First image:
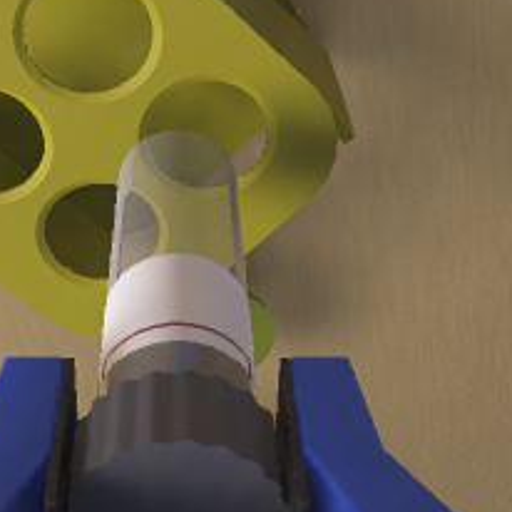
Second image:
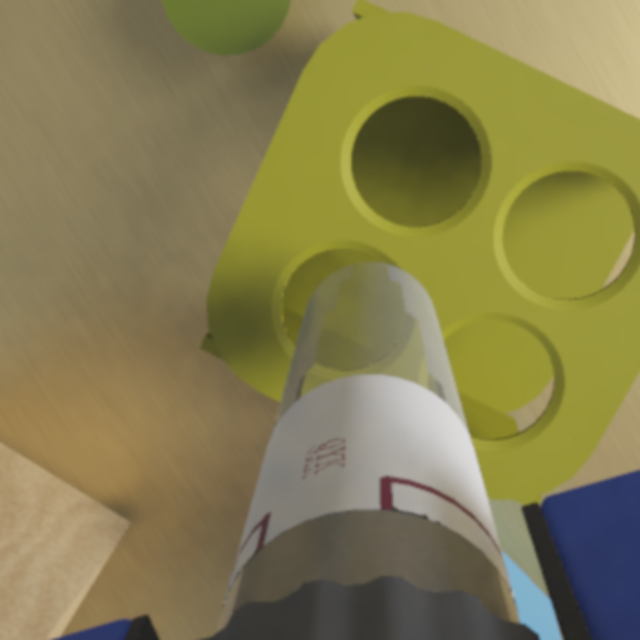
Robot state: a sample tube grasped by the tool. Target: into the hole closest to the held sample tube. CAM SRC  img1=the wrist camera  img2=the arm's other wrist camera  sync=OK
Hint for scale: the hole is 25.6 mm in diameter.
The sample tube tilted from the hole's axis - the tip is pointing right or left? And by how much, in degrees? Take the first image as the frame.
right, 2°
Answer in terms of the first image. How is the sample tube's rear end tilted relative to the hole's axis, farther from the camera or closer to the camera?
closer
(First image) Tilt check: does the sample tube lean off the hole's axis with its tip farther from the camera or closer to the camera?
farther
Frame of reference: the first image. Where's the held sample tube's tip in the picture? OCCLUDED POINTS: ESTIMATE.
(177, 182)
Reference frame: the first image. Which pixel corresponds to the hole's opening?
(207, 138)
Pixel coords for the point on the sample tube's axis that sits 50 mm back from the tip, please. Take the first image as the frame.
(177, 321)
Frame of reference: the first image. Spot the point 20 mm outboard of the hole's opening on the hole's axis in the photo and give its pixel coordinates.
(213, 188)
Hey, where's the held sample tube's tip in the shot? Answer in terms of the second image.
(370, 324)
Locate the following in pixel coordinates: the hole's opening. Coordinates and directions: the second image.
(343, 311)
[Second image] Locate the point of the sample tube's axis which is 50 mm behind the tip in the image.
(370, 481)
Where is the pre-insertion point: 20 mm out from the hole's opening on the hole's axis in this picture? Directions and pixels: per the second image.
(331, 341)
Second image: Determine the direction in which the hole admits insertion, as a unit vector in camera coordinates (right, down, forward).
[0.07, -0.15, 0.99]
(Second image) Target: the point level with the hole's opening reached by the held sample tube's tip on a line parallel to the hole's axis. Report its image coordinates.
(375, 300)
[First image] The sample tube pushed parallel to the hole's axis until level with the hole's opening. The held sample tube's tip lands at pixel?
(174, 139)
